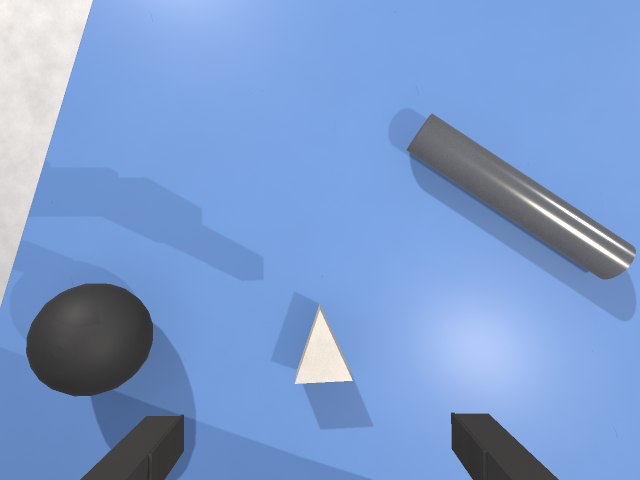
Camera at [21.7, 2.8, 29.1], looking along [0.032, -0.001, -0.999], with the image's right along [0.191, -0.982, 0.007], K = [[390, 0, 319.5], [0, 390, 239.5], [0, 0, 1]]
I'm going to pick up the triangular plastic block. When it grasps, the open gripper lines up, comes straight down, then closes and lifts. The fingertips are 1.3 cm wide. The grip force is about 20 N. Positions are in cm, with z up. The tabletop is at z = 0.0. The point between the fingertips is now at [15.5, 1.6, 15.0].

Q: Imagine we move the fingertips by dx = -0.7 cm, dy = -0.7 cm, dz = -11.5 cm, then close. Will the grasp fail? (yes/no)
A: yes

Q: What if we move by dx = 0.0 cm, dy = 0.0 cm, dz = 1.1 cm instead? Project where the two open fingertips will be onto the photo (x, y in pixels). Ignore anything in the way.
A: [173, 447] and [462, 445]

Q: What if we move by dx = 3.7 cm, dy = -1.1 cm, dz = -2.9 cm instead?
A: [248, 320] and [467, 319]
